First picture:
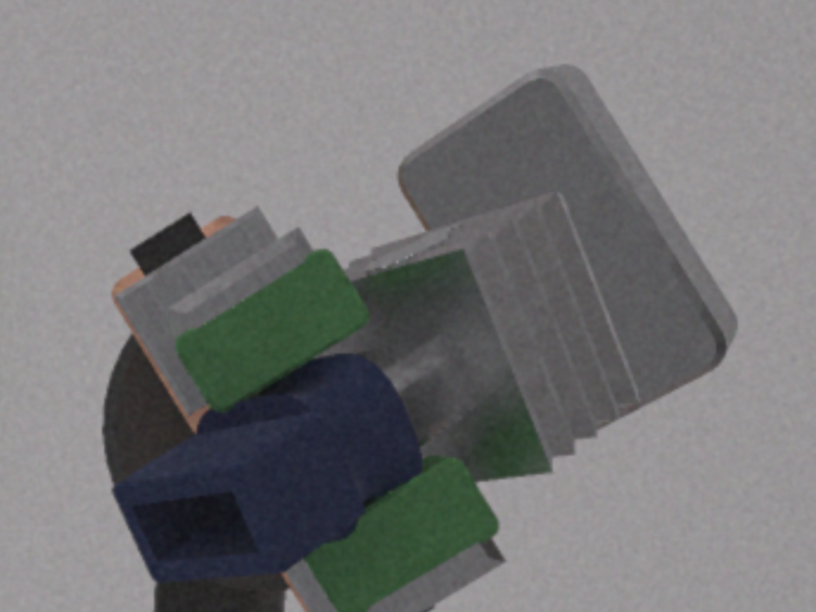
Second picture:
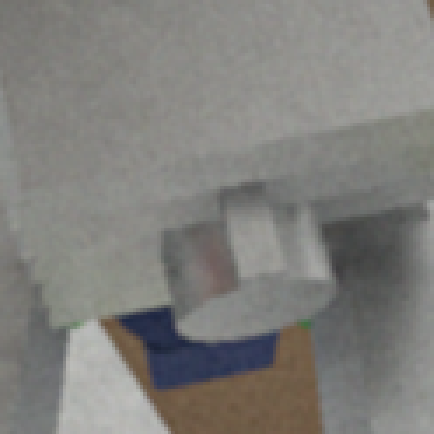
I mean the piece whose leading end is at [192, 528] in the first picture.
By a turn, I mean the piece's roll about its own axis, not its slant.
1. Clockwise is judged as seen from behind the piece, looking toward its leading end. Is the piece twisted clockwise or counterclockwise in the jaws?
Counterclockwise

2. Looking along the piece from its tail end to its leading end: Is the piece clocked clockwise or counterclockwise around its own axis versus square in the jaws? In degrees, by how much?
Counterclockwise, 13°

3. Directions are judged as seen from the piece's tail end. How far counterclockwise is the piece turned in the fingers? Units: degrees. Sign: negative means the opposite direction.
+13
